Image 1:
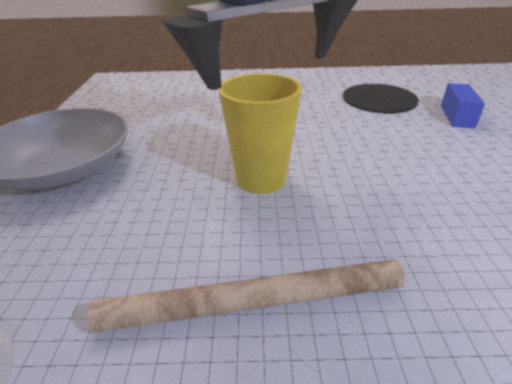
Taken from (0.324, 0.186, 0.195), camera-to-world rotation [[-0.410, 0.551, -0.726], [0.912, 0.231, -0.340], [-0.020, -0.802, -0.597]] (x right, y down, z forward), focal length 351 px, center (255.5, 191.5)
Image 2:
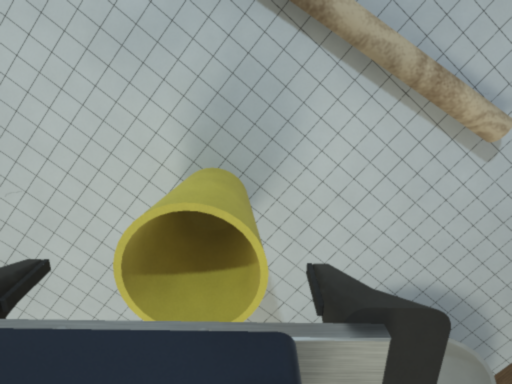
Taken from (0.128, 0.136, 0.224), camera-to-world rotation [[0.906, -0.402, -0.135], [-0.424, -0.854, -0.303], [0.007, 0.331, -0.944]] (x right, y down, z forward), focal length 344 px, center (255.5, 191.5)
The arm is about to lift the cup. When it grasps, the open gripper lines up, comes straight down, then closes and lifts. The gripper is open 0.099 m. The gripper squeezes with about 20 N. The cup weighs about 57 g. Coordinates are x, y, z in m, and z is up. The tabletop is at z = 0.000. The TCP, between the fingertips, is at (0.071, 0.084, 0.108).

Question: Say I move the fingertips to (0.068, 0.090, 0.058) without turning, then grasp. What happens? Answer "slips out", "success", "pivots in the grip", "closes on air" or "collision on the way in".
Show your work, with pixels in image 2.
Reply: Open fingertips: (91, 207) and (282, 210)
Their height above the table: 0.058 m
Way in: clear.
The fingers overlap it by 0.034 m from their tips.
Width at the pads: 0.060 m
Once gripped, the pads press on it about 15° from head-on.
Weight: about 57 g
Center of mass: (205, 228), 0.018 m horizontally from the middle of where it's gripped
The pads can hold that.
Answer: success

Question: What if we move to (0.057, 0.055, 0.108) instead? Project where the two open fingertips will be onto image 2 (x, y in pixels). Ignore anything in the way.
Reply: (63, 331) and (300, 334)

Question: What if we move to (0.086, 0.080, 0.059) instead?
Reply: (131, 210) and (322, 214)

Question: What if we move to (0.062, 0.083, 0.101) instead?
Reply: (42, 266) and (285, 269)

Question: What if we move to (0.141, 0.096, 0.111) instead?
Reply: (194, 163) and (484, 169)
